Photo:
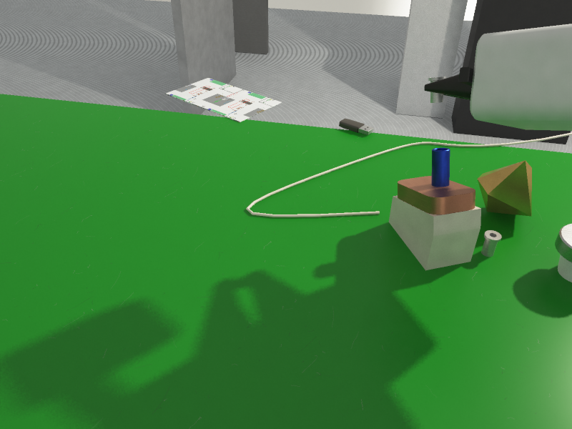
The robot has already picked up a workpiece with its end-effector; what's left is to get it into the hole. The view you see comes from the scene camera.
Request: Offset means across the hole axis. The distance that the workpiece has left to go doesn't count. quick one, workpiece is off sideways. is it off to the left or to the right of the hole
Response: to the left
